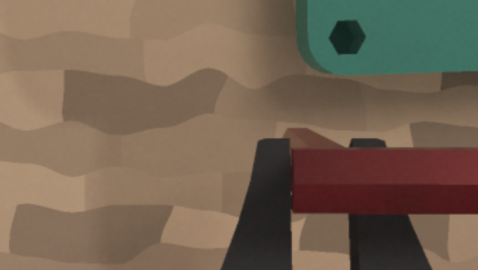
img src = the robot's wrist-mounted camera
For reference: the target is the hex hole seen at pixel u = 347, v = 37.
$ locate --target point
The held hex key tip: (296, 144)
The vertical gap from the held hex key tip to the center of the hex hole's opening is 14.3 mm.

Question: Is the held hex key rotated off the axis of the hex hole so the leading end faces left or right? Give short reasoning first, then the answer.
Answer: Leading end at (296, 144)
50 mm back along its center line: (312, 161)
If it were straight, that would be at (350, 181)
The difference has a component of 37.6 px left
At about 5.74 px/mm, that's 37.6 / 5.74 = 6.6 mm
Its tail end leans asin(6.6 / 50) = 8° that way, so its leading end points right
Final answer: right

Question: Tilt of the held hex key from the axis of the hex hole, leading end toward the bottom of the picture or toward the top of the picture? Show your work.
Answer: Leading end at (296, 144)
50 mm back along its center line: (312, 161)
If it were straight, that would be at (350, 181)
The difference has a component of 19.7 px toward the top of the picture
At about 5.76 px/mm, that's 19.7 / 5.76 = 3.4 mm
Its tail end leans asin(3.4 / 50) = 4° that way, so its leading end points toward the bottom of the picture
Final answer: down

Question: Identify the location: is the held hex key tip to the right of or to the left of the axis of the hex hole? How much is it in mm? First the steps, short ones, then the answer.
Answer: Leading end at (296, 144), hex hole at (347, 37)
Gap along the axis ≈ 14.3 mm
Pushed straight in, it lands at (287, 137)
Its miss has a component of 58.5 px left
Scale that way ≈ 3.7 px/mm
Offset = 58.5 / 3.7 = 15.8 mm
Final answer: left, 15.8 mm

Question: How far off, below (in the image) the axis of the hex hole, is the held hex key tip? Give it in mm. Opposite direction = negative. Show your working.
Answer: Leading end at (296, 144), hex hole at (347, 37)
Gap along the axis ≈ 14.3 mm
Pushed straight in, it lands at (287, 137)
Its miss has a component of 100.0 px toward the bottom of the picture
Scale that way ≈ 3.78 px/mm
Offset = 100.0 / 3.78 = 26.5 mm
Final answer: 26.5
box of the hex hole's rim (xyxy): [329, 20, 365, 54]
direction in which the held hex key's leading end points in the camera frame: [0.04, -0.08, 1.00]
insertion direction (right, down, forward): [-0.09, -0.15, 0.98]
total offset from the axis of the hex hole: 30.8 mm
